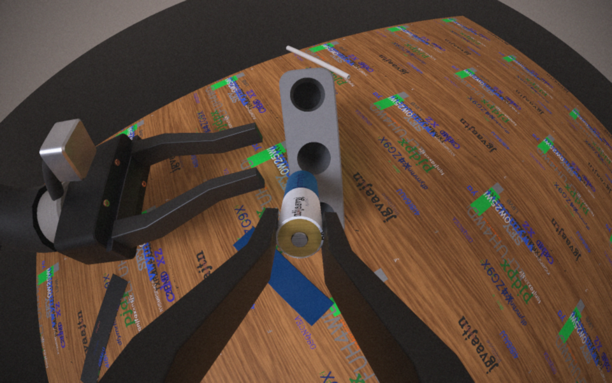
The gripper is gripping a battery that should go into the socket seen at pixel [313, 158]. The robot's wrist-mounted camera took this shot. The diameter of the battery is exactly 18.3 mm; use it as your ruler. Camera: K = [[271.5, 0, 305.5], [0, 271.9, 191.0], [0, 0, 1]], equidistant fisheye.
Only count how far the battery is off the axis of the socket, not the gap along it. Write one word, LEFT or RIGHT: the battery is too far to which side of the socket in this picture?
LEFT
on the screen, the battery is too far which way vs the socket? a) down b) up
a
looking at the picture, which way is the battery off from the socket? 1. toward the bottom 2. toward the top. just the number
1
